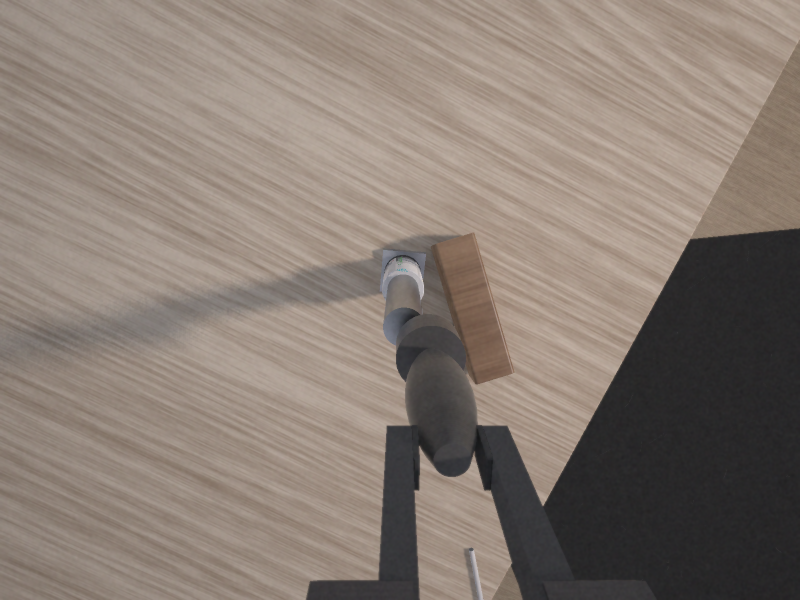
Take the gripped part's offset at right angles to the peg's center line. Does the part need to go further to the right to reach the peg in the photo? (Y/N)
N
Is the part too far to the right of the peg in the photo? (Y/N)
Y
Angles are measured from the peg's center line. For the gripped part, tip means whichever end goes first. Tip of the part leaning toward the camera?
No
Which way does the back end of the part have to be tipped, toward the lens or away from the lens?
Away from the lens
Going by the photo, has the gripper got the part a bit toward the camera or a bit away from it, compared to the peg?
A bit away from the camera, 6.3 mm.
